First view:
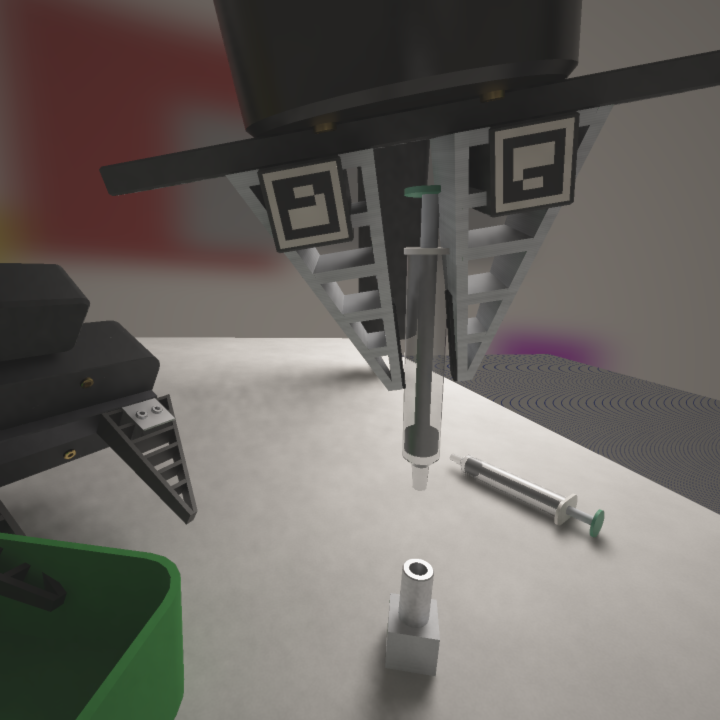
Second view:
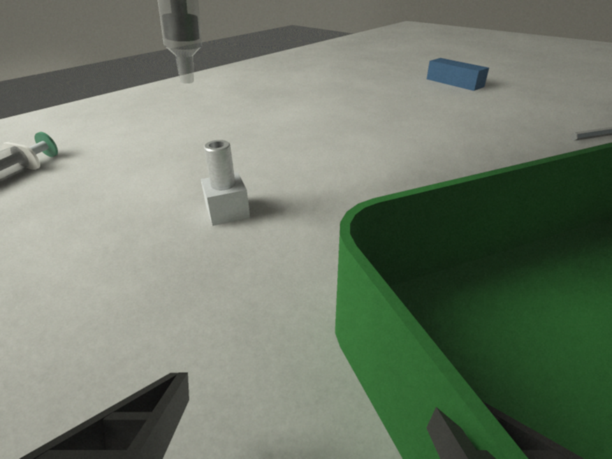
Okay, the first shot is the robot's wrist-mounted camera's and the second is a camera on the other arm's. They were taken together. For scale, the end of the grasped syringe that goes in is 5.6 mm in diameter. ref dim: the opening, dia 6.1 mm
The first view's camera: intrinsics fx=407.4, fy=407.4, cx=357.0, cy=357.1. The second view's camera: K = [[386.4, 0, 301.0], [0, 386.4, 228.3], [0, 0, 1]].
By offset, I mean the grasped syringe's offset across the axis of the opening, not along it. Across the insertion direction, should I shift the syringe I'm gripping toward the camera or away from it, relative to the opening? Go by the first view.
I should shift it toward the camera.
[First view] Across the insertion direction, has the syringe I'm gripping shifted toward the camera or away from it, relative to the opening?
It has shifted away from the camera.
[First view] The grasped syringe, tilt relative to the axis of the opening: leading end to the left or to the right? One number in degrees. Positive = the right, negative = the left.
3
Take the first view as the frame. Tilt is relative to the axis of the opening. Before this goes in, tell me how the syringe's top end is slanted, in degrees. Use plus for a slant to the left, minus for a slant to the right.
+3°
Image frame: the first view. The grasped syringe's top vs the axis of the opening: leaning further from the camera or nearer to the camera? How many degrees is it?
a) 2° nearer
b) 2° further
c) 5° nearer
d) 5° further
c
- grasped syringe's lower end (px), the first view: (419, 486)
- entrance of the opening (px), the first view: (418, 568)
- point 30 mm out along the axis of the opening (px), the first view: (427, 482)
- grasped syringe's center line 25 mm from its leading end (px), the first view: (422, 415)
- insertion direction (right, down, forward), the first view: [-0.06, 0.98, 0.20]
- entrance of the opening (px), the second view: (216, 144)
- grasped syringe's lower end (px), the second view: (187, 81)
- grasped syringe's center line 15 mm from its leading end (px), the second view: (181, 32)
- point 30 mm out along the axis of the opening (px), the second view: (203, 61)
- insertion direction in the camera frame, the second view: [0.02, 0.81, 0.59]
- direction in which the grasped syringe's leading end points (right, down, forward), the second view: [-0.07, 0.79, 0.61]
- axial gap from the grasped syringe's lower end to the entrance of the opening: 24.7 mm
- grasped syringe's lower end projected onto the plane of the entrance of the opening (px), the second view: (199, 149)
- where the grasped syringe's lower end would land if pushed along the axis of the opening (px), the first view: (412, 554)
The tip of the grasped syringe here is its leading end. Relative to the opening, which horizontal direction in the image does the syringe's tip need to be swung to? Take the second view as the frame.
Right
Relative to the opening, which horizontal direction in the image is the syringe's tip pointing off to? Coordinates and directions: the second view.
Left
